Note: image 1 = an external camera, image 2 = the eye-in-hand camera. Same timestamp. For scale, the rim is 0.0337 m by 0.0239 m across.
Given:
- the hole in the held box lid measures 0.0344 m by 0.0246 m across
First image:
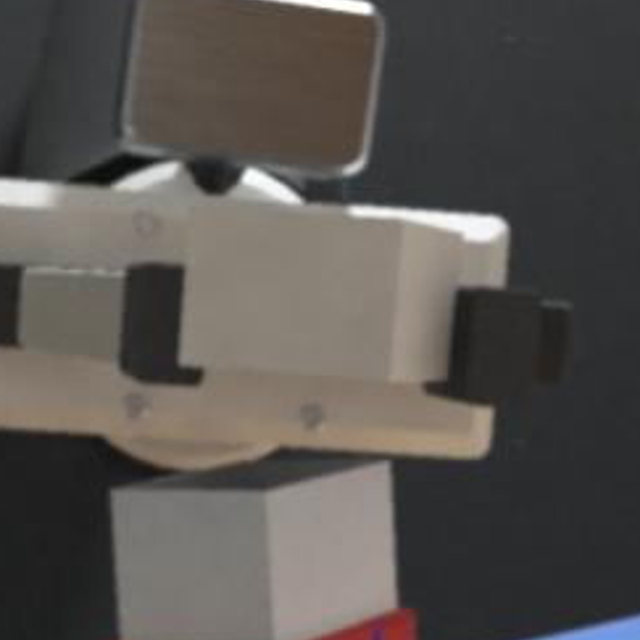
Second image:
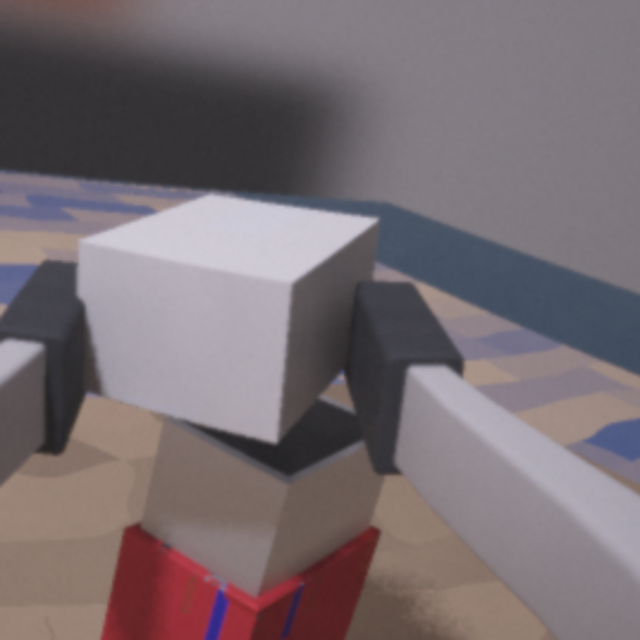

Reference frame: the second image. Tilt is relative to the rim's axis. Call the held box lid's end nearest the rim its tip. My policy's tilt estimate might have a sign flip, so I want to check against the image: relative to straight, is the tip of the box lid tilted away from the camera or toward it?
The tip is tilted away from the camera.

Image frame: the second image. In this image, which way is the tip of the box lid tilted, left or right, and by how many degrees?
Right, 8 degrees

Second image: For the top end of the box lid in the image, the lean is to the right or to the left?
left

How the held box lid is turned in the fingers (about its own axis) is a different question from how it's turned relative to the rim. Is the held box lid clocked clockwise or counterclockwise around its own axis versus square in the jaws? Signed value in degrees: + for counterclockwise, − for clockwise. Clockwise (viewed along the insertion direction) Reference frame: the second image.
-24

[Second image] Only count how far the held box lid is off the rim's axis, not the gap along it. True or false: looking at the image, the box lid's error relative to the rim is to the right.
False

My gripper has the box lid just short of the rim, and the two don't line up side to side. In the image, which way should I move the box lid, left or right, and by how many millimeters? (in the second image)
Right, 10 mm

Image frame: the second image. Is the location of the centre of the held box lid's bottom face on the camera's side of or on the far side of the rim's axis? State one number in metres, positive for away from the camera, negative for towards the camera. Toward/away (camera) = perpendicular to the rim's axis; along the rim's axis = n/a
-0.012

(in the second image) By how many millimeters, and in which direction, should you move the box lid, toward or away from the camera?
12 mm away from the camera

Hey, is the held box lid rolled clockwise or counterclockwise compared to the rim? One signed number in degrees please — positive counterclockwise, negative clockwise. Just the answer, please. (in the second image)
14

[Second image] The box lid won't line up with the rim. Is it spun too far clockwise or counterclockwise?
It's spun 14° too far counterclockwise.
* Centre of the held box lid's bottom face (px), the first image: [320, 373]
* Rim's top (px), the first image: [253, 474]
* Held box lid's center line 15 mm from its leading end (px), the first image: [329, 264]
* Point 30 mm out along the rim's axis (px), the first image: [241, 250]
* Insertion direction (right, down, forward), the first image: [0.06, 0.98, 0.17]
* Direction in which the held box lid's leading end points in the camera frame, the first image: [-0.07, 0.99, 0.14]
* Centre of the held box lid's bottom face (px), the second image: [233, 369]
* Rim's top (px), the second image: [287, 425]
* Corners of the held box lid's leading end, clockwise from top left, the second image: [74, 389], [202, 314], [366, 346], [276, 444]
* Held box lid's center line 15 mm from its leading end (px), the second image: [240, 272]
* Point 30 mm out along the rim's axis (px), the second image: [329, 252]
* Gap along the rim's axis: 0.012 m
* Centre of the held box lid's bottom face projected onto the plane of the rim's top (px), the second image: [216, 441]
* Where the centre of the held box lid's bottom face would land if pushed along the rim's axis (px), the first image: [325, 461]

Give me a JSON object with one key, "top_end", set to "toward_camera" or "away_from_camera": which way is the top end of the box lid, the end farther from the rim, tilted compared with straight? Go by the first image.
{"top_end": "away_from_camera"}

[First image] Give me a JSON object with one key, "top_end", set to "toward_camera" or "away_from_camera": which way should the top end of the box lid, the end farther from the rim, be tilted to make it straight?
{"top_end": "toward_camera"}

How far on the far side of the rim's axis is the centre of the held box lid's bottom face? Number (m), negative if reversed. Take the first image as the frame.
0.012

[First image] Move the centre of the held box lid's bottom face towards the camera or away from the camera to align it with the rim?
Towards
